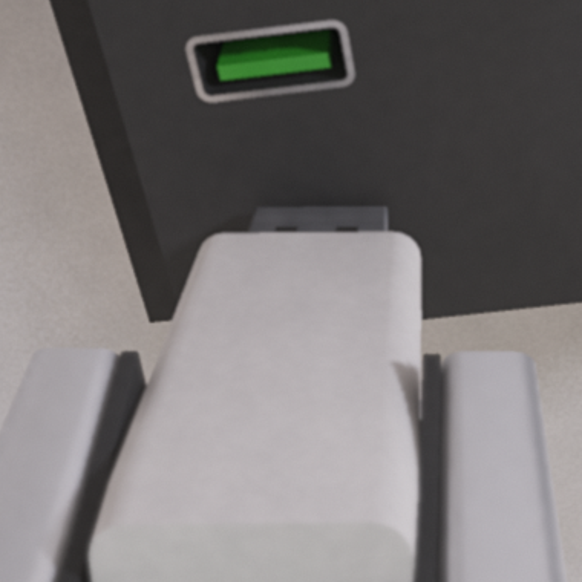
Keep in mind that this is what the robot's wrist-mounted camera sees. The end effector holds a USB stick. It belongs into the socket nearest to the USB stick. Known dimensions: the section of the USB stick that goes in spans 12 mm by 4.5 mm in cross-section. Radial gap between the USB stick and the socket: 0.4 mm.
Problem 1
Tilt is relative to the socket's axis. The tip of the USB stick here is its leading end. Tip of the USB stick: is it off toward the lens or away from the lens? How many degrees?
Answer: Away from the lens, 11°
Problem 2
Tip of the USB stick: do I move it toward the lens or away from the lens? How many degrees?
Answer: Toward the lens, 11°
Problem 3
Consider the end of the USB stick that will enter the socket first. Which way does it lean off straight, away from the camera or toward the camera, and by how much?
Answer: Away from the camera, 11°
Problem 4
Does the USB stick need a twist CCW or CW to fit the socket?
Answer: It needs a 7° twist CCW.
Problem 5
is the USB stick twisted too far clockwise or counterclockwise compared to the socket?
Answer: clockwise
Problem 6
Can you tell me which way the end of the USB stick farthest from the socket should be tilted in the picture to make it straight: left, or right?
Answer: Right
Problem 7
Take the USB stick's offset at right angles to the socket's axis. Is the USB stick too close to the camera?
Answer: No.
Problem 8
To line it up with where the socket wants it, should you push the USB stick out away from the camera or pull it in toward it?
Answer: Pull in
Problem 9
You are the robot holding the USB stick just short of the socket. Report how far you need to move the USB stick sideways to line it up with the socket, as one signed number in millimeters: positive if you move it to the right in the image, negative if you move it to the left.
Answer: -6.5 mm
